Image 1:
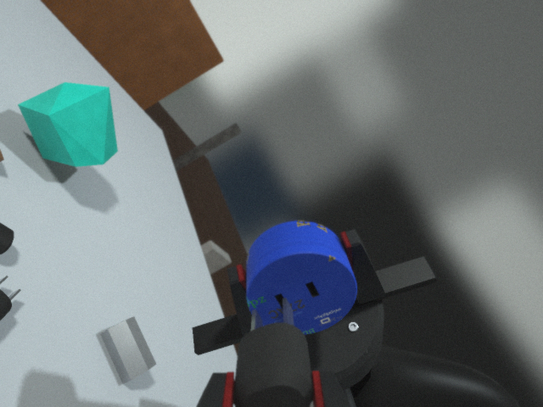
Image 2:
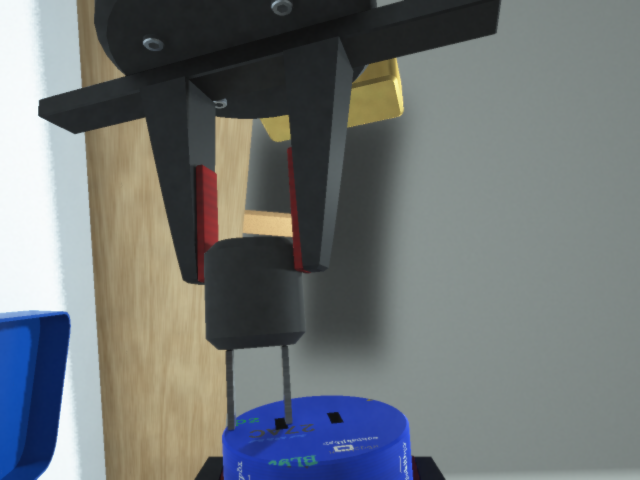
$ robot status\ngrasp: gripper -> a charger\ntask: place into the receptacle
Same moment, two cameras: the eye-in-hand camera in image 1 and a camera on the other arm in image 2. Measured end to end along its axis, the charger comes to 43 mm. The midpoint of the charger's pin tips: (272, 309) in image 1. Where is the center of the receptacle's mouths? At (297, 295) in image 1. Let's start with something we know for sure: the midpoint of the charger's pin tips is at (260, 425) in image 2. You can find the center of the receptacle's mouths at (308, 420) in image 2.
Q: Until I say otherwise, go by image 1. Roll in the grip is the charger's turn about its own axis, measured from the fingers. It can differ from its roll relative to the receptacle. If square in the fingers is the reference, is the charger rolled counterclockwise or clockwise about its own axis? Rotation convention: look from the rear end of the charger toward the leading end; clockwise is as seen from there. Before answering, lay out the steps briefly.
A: Across its leading end, its midline runs from (255, 315) to (289, 303)
Square in the fingers, that would run from (253, 309) to (290, 309)
So it's rolled about 24° counterclockwise
Answer: Counterclockwise

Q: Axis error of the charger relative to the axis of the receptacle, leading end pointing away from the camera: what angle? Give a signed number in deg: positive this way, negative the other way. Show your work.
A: If it were straight, the charger would be seen about 45° from end-on
It's seen about 38° from end-on
Its rear end leans 45 - 38 = 7° towards the camera, so its leading end points away from the camera
Answer: 7

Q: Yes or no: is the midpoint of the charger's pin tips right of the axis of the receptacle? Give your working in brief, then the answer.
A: Leading end at (272, 309), receptacle at (297, 295)
Gap along the axis ≈ 0.6 mm
Pushed straight in, it lands at (272, 308)
Its miss has a component of 26.1 px left
Scale that way ≈ 2.61 px/mm
Offset = 26.1 / 2.61 = 10.0 mm
Answer: No

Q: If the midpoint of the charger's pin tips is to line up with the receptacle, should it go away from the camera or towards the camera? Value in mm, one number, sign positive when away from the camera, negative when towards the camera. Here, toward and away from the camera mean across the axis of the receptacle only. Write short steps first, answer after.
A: Image 1: leading end at (272, 309), receptacle at (297, 295)
Image 2: leading end at (260, 425), receptacle at (308, 420)
Let g be the gap along the axis, d the offset away from image 1's camera, and s the offset to the right in image 1
s ≈ -10.0 mm
In image 1 it looks 3.7 mm out along the axis: 0.69 g + 0.72 d + 0.04 s = 3.7
In image 2 it looks -0.3 mm out along the axis: 0.95 g - 0.31 d - 0.07 s = -0.3
Solving: g = 0.6 mm, d = 5.1 mm
Answer: -5.1

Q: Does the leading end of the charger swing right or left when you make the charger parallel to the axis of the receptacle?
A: Left

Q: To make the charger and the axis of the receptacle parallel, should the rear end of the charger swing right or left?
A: Right
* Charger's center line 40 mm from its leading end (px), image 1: (273, 398)
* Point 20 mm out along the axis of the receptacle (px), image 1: (304, 337)
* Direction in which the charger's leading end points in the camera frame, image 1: [0.00, -0.37, 0.93]
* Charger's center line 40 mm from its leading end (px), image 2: (252, 252)
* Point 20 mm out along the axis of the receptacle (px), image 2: (303, 334)
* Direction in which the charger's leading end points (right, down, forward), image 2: [0.07, 0.98, -0.20]
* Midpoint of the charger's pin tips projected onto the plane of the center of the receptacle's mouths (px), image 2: (260, 428)

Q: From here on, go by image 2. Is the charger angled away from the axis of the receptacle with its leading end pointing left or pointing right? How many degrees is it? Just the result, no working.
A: 0°

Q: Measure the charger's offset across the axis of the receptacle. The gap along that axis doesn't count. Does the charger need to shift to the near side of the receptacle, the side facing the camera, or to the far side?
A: far
